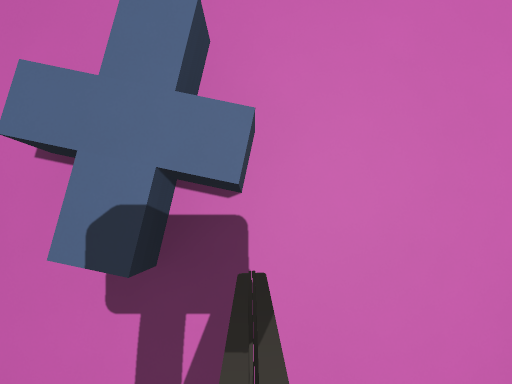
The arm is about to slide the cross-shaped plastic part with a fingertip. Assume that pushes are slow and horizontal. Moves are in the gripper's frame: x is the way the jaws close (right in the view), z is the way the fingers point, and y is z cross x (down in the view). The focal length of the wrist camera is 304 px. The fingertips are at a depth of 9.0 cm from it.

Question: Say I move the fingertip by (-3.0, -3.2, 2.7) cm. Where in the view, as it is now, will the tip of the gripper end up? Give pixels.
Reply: (149, 148)

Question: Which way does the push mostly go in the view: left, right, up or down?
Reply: up

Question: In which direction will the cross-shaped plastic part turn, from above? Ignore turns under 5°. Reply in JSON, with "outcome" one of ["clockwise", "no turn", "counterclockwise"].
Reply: {"outcome": "no turn"}
